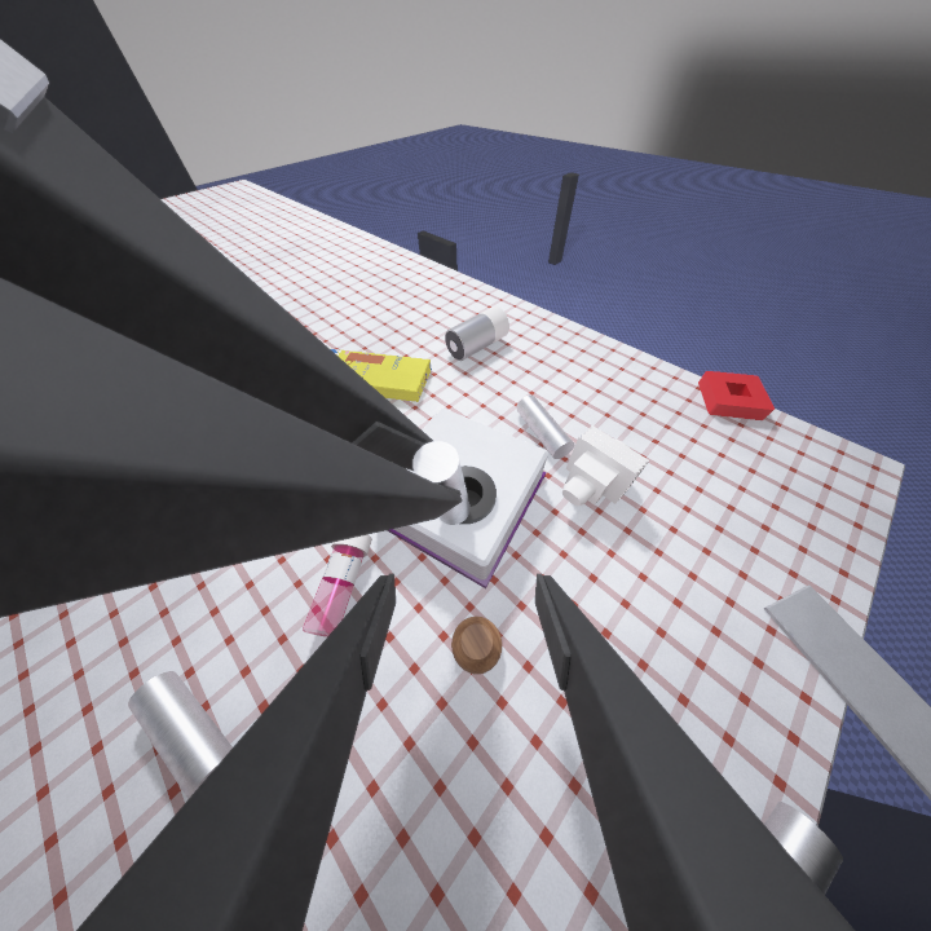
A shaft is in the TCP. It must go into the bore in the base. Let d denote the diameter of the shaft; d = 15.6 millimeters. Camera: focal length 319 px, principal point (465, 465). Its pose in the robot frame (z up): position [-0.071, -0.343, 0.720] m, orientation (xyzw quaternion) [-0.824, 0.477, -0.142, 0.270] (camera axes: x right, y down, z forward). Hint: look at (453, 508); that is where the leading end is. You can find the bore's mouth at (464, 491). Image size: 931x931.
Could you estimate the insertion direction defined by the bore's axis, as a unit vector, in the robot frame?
[0.00, 0.00, -1.00]
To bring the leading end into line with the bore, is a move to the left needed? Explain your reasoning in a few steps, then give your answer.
Leading end at (453, 508), bore at (464, 491)
Gap along the axis ≈ 3.0 mm
Pushed straight in, it lands at (453, 511)
Its miss has a component of 12.6 px to the left
Scale that way ≈ 2.09 px/mm
Offset = 12.6 / 2.09 = 6.0 mm
=> no
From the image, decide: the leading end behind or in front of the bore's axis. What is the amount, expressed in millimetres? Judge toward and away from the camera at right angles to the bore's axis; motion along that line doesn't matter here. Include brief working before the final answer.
Leading end at (453, 508), bore at (464, 491)
Gap along the axis ≈ 3.0 mm
Pushed straight in, it lands at (453, 511)
Its miss has a component of 19.0 px toward the viewer
Scale that way ≈ 1.84 px/mm
Offset = 19.0 / 1.84 = 10.3 mm
=> 10.3 mm in front
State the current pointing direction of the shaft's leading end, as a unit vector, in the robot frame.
[0.15, 0.01, -0.99]
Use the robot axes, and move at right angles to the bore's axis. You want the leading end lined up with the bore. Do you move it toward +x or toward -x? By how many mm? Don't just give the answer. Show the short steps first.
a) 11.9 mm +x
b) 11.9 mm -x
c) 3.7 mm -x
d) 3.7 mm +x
Move to the right ≈ 6.0 mm, along [0.57, -0.82, 0.00]
Move away from the viewer ≈ 10.3 mm, along [0.82, 0.57, 0.00]
x: 6.0 × 0.57 + 10.3 × 0.82 = 11.9 mm
=> a
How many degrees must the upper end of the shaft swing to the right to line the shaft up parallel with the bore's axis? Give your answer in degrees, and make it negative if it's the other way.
5
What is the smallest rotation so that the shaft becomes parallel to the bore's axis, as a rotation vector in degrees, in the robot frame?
[0, 9, 0]
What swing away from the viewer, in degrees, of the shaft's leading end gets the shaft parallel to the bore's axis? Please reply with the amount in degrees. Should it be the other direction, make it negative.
-7
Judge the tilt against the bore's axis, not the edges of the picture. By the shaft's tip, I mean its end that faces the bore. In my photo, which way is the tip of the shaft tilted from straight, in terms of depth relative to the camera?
Away from the camera
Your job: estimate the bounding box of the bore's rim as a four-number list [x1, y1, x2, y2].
[446, 476, 483, 507]
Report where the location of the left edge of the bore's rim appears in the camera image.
(446, 493)
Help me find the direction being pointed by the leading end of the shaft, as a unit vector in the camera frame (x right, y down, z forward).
[0.09, 0.46, 0.88]
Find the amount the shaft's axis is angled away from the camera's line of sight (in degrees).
21
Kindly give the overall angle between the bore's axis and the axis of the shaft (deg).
9
